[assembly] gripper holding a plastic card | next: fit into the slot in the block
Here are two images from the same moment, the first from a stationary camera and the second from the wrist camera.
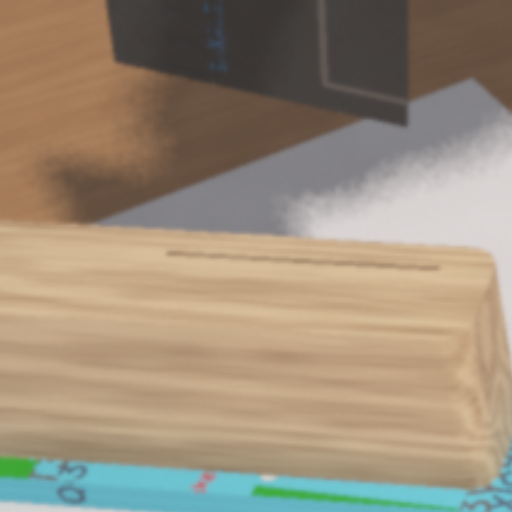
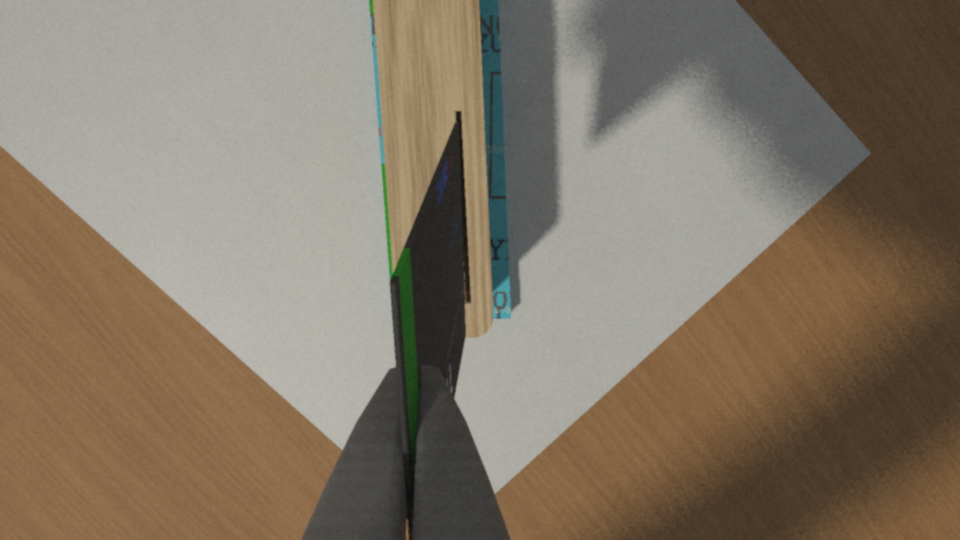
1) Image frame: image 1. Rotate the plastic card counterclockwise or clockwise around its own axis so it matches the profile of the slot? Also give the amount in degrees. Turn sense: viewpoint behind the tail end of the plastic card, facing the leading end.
counterclockwise, 2°

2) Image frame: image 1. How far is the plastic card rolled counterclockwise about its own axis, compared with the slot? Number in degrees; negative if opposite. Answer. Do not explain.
-2

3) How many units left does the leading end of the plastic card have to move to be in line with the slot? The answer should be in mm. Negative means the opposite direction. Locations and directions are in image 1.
0.2

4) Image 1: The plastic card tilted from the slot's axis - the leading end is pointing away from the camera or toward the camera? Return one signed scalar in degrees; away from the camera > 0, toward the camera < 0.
8

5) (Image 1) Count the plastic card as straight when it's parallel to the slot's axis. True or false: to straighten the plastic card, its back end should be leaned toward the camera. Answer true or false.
false

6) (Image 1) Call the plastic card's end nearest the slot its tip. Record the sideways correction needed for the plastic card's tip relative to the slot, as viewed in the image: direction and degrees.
Right, 8°

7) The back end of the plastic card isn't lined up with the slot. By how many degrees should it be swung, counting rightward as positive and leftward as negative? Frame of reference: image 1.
-8°
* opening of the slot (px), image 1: (301, 259)
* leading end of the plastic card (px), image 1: (261, 94)
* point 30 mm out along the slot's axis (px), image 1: (268, 126)
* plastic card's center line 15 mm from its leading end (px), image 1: (256, 25)
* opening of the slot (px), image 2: (463, 209)
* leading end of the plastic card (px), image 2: (460, 234)
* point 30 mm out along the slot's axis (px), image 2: (460, 228)
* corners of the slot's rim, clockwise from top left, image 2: (455, 114), (461, 113), (470, 300), (465, 300)
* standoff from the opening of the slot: 36.6 mm
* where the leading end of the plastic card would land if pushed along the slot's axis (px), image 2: (464, 209)
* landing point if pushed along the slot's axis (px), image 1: (302, 259)
